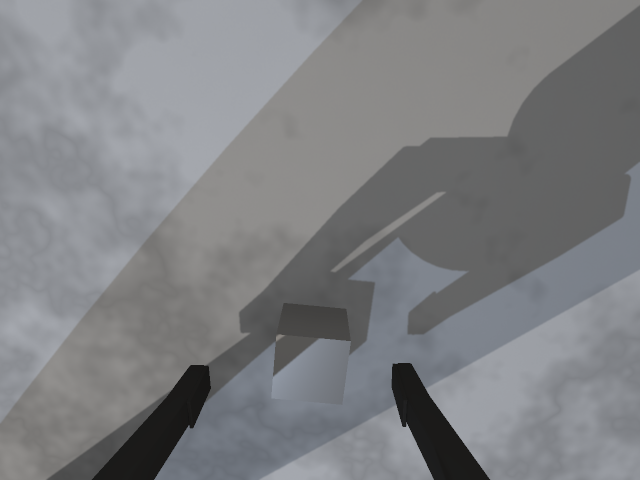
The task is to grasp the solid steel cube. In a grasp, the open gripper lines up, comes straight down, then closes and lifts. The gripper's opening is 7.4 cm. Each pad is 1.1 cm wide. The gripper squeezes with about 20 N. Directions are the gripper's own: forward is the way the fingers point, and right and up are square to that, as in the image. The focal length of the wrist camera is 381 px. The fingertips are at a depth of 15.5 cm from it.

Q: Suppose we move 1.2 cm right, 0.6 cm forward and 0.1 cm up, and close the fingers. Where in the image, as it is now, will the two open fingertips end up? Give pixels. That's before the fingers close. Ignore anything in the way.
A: (241, 366) and (416, 364)

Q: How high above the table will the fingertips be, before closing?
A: 1.8 cm

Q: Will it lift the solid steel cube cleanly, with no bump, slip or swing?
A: Yes.
